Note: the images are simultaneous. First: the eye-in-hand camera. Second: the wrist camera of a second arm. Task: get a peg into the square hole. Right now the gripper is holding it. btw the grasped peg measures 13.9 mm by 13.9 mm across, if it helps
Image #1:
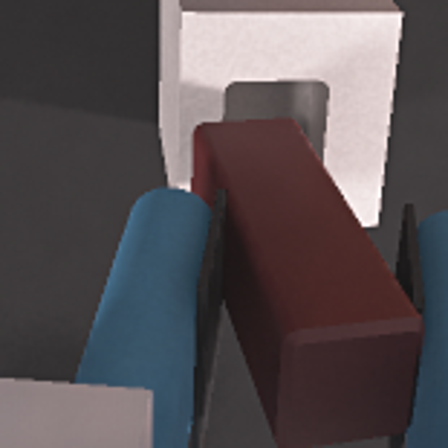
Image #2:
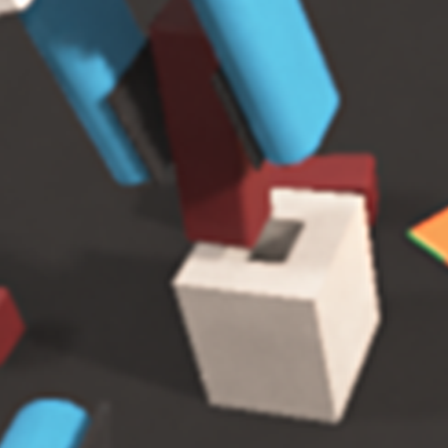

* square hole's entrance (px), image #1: (274, 129)
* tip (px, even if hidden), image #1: (242, 165)
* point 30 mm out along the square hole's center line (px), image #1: (320, 248)
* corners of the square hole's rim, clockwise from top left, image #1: (224, 81), (330, 80), (322, 174), (220, 177)
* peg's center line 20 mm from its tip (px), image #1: (281, 244)
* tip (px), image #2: (230, 227)
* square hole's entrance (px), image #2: (263, 239)
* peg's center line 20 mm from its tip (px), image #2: (218, 141)
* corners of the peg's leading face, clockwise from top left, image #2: (213, 204), (270, 213), (249, 251), (190, 241)
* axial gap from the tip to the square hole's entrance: 4.7 mm
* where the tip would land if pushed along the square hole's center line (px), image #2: (235, 245)
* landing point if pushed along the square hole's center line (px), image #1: (237, 149)
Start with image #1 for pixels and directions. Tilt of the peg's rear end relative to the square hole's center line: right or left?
right
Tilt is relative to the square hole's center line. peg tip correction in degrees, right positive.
5
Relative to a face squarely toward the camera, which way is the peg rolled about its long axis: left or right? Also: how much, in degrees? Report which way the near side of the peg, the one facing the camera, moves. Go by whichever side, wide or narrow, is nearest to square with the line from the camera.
25° right
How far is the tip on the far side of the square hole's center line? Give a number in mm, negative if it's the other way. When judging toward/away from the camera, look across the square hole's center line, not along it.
1.0
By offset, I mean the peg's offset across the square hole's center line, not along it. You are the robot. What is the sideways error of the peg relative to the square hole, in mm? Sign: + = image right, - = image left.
-5.6 mm
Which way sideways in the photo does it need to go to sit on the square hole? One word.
right
